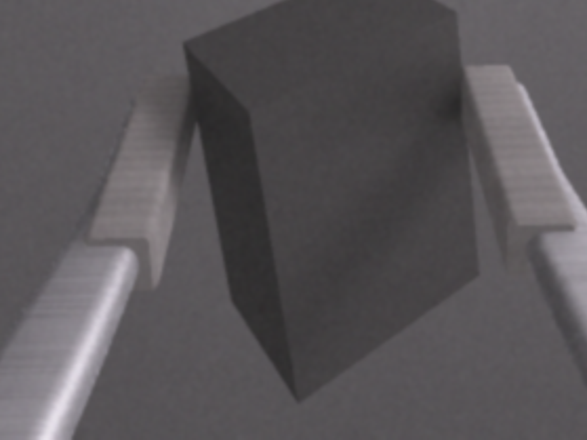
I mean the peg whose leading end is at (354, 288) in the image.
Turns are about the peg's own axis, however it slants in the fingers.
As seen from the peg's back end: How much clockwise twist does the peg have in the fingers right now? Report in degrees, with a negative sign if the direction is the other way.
-32
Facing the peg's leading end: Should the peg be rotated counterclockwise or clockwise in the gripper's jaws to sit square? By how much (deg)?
32° counterclockwise
